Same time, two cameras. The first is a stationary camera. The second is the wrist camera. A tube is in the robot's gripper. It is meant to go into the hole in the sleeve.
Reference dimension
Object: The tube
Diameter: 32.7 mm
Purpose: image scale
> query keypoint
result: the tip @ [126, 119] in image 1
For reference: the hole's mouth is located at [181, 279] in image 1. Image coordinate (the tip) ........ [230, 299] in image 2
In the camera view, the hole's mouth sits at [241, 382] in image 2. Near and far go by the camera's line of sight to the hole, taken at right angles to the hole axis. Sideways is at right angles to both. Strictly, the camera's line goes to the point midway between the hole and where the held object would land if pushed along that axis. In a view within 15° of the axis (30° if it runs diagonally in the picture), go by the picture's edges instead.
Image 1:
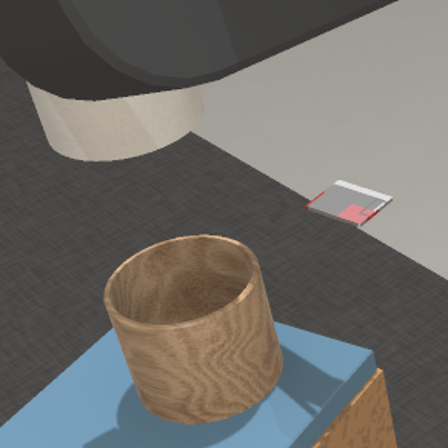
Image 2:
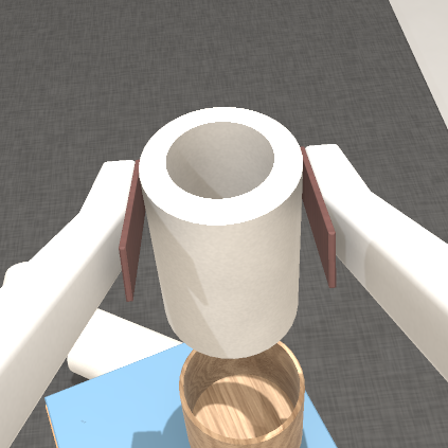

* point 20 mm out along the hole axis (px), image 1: [159, 207]
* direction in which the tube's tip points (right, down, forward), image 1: [0.08, 0.76, 0.65]
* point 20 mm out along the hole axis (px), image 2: [238, 346]
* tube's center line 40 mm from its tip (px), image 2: [222, 190]
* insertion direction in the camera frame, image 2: [0.10, 0.69, 0.71]
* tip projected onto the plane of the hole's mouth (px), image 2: [237, 383]
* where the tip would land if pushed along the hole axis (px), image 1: [177, 281]
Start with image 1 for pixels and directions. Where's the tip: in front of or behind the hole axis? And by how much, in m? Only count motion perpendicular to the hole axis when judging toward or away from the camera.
in front, 0.0006 m
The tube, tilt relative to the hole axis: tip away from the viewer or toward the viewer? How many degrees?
0.0 degrees
